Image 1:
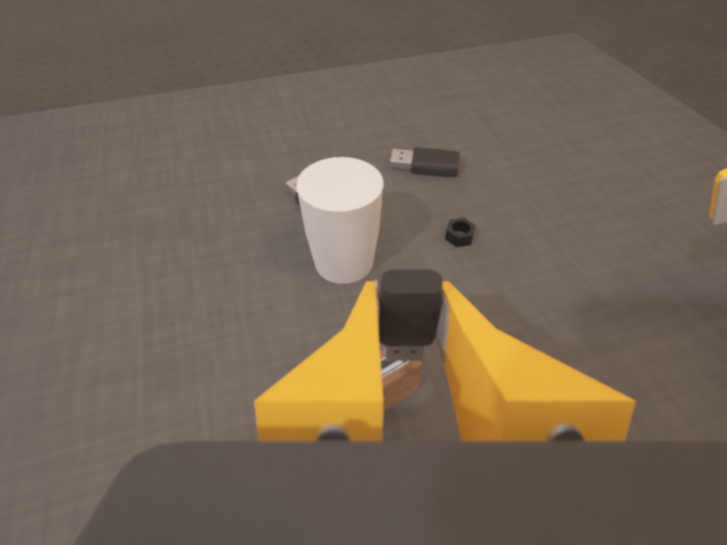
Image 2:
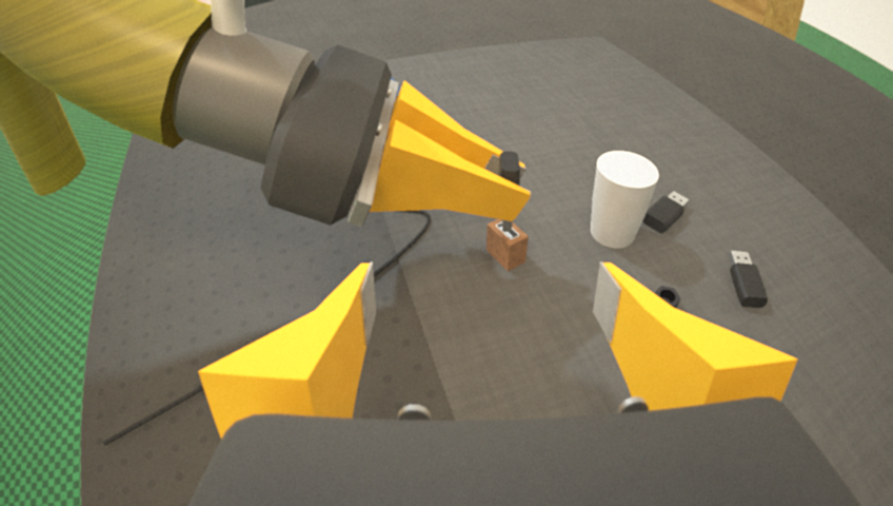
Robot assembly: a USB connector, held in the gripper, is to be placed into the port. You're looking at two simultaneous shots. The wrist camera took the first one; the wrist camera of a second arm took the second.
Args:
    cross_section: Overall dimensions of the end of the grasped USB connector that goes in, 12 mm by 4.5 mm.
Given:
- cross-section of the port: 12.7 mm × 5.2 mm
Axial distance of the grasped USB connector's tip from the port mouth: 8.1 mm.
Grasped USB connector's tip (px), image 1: [403, 355]
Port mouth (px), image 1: [388, 364]
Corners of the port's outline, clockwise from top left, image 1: [369, 367], [399, 350], [408, 361], [377, 378]
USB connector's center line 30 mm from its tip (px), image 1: [409, 298]
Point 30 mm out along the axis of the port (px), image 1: [392, 311]
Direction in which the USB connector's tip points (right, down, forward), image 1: [0.00, 0.66, 0.75]
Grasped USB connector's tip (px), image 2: [506, 224]
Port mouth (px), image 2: [507, 230]
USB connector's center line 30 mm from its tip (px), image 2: [509, 174]
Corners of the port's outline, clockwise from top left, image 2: [496, 225], [504, 221], [519, 235], [511, 239]
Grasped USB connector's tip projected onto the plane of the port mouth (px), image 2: [505, 235]
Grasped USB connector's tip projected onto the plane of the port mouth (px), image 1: [402, 367]

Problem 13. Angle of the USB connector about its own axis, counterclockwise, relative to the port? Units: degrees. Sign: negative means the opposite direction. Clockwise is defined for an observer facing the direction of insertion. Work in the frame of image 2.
-32.6

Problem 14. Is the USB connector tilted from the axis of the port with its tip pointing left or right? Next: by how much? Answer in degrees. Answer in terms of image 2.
0.0°

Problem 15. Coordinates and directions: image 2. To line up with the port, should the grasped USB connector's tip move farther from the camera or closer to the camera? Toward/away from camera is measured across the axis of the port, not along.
Farther
